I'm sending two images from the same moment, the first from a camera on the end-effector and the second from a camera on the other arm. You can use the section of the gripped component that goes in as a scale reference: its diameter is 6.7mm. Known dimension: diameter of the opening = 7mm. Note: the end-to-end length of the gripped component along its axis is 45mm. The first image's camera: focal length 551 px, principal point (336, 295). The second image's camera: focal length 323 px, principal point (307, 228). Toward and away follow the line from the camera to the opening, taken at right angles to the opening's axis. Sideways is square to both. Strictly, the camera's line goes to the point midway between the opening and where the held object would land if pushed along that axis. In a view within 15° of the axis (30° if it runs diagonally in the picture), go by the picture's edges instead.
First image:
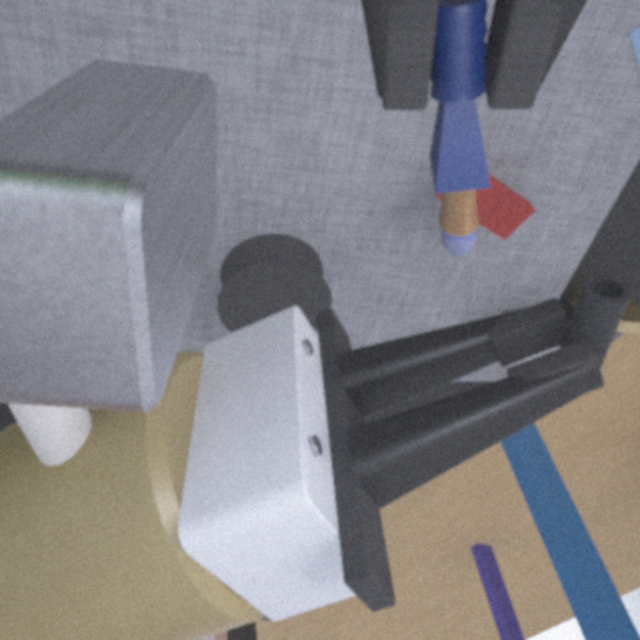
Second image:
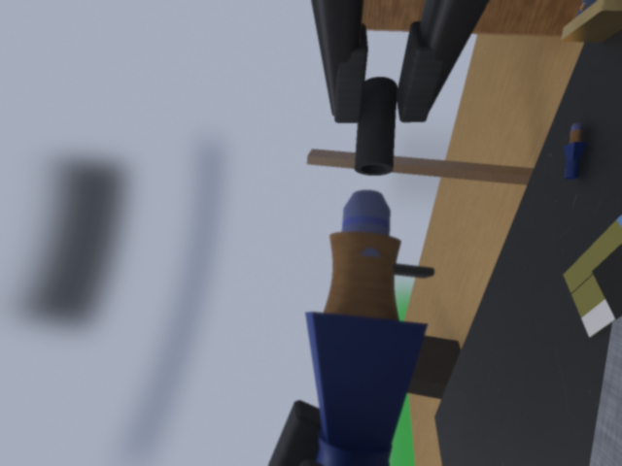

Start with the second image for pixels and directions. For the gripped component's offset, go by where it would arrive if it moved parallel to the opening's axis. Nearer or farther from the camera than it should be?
nearer
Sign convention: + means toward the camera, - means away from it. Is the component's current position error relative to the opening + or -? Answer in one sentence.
The error is +.
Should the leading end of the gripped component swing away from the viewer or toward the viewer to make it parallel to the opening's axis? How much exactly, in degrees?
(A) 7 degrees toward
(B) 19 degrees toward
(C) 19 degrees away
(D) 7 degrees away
A
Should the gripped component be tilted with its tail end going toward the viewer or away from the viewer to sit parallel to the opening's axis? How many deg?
7 degrees away
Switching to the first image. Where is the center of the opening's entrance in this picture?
(606, 288)
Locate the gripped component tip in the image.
(458, 249)
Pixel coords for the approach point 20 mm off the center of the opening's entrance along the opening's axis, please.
(634, 212)
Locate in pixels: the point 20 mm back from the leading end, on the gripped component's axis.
(458, 156)
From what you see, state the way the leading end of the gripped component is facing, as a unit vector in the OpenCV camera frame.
[0.15, 0.75, 0.64]
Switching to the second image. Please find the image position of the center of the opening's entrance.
(373, 169)
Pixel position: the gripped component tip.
(367, 195)
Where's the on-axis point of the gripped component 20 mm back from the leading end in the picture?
(359, 338)
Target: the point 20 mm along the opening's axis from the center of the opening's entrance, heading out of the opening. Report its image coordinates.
(369, 243)
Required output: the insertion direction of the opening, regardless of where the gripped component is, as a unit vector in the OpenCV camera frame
[0.09, -0.98, 0.15]
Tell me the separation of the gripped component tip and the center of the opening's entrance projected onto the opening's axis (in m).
0.0179
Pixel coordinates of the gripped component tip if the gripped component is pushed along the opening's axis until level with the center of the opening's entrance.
(374, 84)
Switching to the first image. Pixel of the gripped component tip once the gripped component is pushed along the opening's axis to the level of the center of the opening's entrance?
(449, 316)
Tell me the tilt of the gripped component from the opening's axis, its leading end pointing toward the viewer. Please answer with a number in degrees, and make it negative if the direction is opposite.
-3
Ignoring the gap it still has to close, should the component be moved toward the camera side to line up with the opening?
No
